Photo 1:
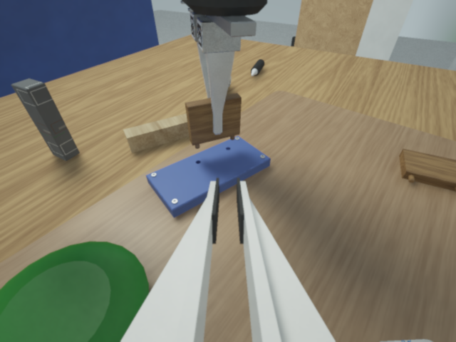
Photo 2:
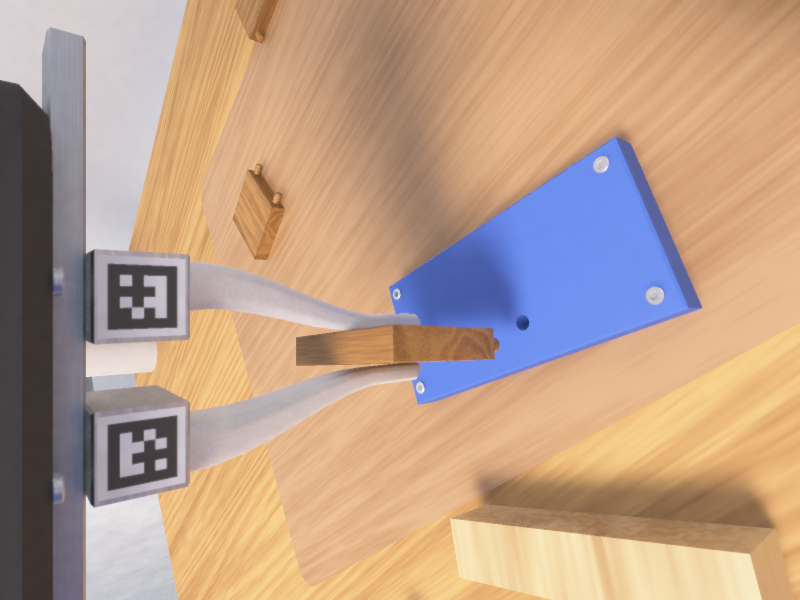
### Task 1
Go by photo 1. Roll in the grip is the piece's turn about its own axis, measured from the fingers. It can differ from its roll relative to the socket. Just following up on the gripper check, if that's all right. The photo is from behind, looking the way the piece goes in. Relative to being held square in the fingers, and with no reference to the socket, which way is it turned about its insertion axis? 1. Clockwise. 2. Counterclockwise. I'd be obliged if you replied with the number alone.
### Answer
2
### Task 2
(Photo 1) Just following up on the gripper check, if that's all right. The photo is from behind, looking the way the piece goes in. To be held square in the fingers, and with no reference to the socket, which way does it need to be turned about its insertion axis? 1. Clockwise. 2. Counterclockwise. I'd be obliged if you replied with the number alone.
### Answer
1
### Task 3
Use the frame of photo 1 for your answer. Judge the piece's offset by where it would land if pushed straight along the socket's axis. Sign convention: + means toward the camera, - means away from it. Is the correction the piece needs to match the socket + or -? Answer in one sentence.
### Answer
The correction is +.
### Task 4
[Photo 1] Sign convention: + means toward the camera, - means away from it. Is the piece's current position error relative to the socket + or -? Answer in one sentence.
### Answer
The error is -.
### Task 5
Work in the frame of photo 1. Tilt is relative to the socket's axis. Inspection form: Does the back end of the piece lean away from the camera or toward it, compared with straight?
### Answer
The back end leans 3° toward the camera.
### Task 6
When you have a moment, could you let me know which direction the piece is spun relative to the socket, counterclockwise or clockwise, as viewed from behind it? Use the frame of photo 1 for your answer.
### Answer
Clockwise
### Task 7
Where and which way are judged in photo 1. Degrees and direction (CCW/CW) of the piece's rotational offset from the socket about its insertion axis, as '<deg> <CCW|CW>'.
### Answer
15 CW
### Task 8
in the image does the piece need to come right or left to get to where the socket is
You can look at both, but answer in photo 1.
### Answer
left
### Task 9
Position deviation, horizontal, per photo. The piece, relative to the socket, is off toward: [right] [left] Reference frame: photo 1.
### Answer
Right
